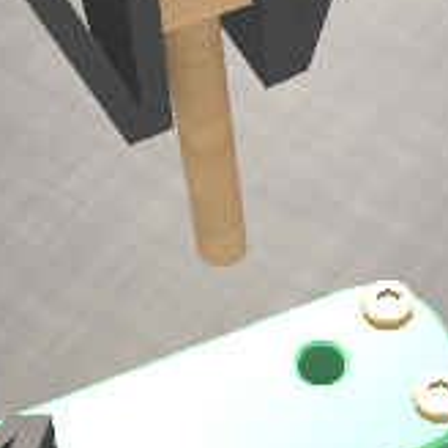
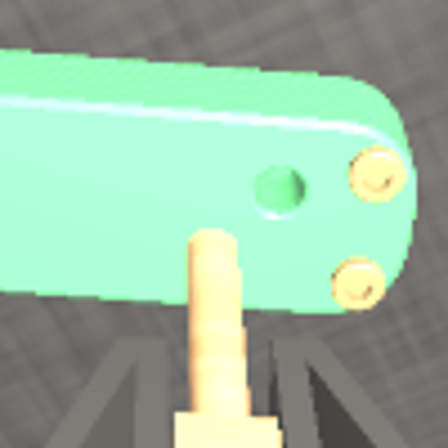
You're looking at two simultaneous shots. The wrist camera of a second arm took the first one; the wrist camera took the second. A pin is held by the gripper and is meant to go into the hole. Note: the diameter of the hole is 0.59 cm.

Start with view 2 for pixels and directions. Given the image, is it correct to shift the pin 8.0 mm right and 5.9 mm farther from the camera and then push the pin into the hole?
Yes. It's already straight, so go ahead.
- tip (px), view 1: (222, 246)
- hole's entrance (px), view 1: (321, 363)
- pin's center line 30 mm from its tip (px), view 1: (191, 36)
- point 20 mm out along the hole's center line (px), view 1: (315, 260)
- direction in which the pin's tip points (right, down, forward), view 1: [0.00, 0.47, 0.88]
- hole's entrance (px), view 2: (279, 193)
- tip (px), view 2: (211, 251)
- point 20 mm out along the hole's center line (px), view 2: (290, 282)
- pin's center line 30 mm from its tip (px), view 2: (219, 418)
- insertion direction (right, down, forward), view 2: [-0.01, -0.59, 0.81]
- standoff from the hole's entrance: 22.3 mm
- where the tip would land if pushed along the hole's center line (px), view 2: (206, 154)
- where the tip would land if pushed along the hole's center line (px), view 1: (238, 362)

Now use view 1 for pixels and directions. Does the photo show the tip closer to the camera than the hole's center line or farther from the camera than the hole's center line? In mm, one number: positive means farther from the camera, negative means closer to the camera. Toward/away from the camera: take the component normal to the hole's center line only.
1.3

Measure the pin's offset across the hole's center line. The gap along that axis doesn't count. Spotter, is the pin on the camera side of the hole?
No
